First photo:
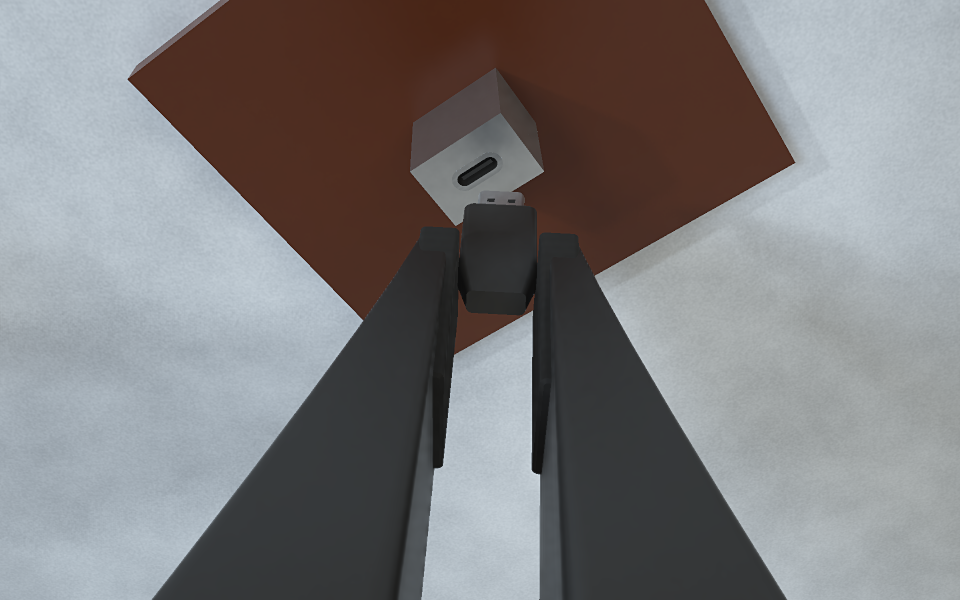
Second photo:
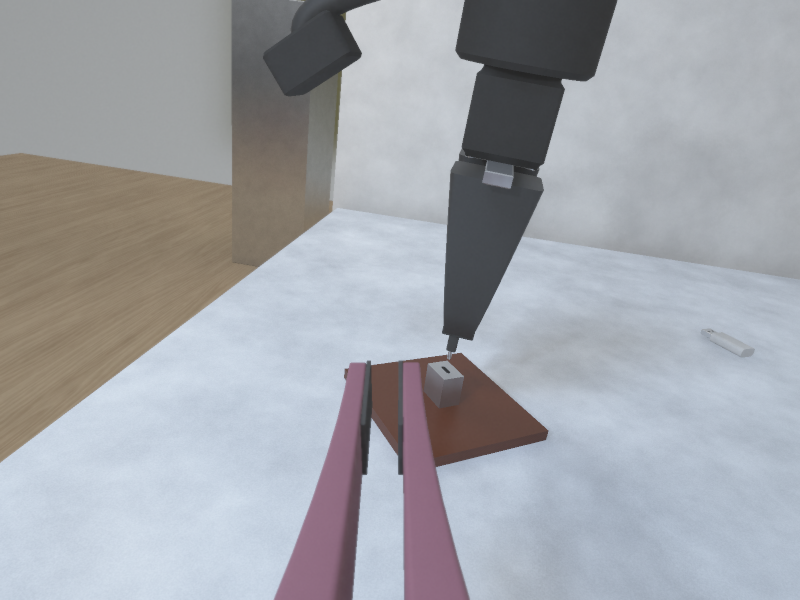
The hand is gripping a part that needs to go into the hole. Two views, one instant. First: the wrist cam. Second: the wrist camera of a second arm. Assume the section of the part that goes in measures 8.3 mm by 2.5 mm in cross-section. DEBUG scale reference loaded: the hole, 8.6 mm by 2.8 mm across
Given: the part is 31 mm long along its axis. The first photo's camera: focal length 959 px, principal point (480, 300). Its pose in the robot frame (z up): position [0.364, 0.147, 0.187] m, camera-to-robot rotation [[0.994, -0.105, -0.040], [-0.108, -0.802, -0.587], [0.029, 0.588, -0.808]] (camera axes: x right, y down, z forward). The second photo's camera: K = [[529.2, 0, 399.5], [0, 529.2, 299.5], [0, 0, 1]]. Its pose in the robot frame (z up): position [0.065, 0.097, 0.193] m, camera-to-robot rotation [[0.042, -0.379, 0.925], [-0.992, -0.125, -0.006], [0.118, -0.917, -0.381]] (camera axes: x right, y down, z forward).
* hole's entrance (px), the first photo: (477, 171)
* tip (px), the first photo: (501, 196)
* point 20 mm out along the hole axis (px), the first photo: (480, 227)
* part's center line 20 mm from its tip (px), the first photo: (498, 262)
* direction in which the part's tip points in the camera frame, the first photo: [0.05, -0.63, 0.78]
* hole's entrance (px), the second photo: (445, 369)
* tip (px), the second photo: (449, 356)
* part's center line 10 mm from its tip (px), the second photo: (452, 342)
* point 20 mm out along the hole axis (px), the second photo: (450, 341)
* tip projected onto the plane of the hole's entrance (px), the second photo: (447, 366)
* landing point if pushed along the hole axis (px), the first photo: (499, 175)

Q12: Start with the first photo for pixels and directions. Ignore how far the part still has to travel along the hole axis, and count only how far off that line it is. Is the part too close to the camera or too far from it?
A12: Too far

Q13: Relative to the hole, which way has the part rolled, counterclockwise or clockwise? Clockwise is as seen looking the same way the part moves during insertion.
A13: clockwise

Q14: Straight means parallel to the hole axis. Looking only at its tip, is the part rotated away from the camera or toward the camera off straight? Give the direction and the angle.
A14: Toward the camera, 3°

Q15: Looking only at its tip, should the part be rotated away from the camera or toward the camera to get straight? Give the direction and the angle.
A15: Away from the camera, 3°

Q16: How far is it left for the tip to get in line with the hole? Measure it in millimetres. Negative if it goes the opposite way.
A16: 4.1

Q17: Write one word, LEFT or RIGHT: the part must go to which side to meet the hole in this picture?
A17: LEFT
